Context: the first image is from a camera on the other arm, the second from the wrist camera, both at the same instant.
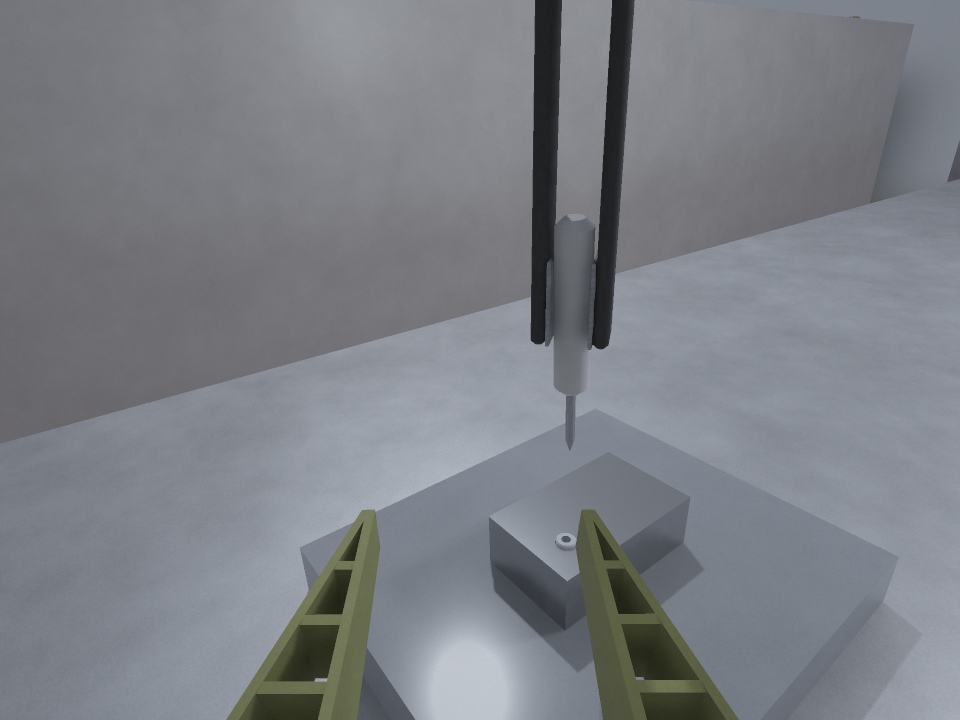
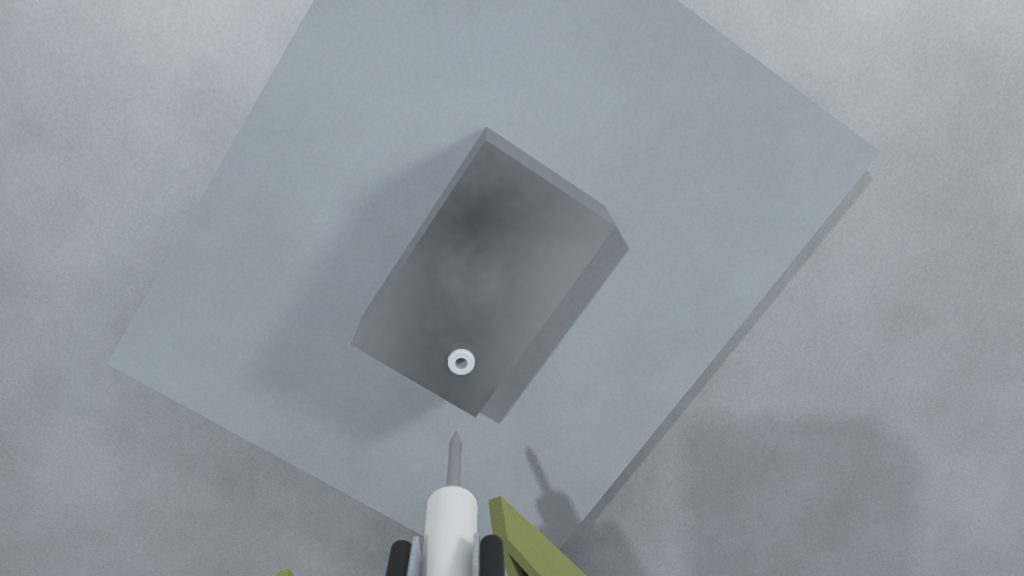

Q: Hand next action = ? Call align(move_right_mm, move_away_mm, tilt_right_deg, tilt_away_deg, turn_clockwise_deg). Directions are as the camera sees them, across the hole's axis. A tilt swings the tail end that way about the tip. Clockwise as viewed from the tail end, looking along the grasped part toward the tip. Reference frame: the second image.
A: align(-0.2, -0.5, -1, -7, 0)
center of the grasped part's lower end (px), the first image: (569, 450)
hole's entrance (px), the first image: (566, 539)
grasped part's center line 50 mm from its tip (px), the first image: (573, 279)
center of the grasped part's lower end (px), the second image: (456, 431)
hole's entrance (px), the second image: (461, 363)
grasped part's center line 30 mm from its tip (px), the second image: (450, 540)
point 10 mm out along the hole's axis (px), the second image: (459, 382)
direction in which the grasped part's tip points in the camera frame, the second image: [-0.03, -0.45, 0.89]
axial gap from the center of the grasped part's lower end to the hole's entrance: 31.4 mm
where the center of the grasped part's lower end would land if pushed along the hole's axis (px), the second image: (461, 365)
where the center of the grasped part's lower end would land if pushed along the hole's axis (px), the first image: (566, 540)
